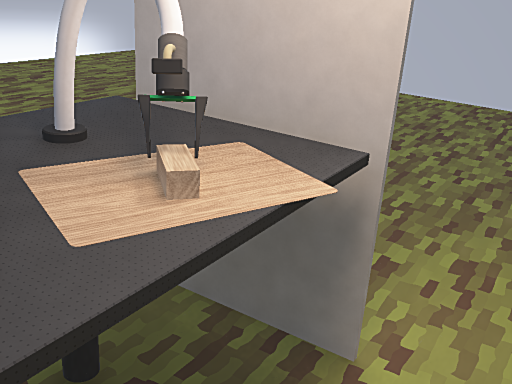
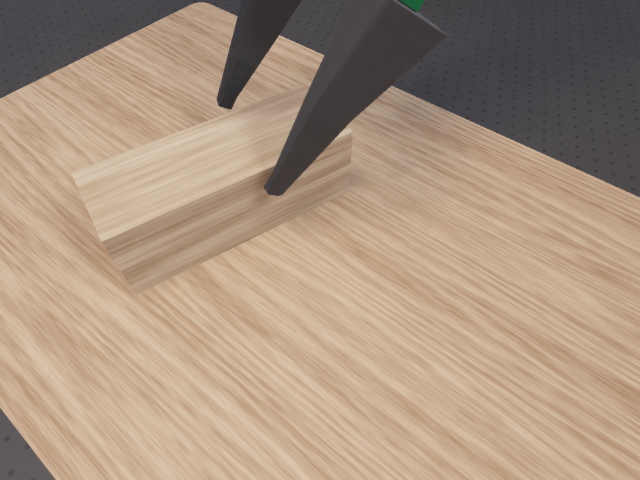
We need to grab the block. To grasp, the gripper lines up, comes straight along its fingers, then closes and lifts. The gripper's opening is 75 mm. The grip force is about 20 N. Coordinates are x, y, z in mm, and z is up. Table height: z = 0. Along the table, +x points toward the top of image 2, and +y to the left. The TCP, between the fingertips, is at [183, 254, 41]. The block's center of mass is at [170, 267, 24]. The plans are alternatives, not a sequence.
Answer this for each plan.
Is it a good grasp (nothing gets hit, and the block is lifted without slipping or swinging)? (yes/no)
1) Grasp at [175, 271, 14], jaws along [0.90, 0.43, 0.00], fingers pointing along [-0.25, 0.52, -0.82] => yes
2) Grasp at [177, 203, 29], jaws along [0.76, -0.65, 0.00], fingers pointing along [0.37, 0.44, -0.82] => no
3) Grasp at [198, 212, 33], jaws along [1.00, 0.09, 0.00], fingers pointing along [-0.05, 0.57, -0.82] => no
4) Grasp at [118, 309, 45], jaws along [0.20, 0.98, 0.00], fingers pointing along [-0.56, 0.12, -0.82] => no
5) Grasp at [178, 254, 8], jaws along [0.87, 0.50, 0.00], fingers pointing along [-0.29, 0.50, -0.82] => yes
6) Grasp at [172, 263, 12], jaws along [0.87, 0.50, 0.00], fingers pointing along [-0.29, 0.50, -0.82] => yes
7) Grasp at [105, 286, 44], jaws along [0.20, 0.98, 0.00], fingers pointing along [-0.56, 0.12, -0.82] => no
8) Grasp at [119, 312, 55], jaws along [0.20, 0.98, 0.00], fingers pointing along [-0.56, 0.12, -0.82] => no
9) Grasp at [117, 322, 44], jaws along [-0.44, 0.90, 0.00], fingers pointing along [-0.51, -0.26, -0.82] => no
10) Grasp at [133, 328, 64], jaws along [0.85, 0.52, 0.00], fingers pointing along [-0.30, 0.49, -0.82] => no
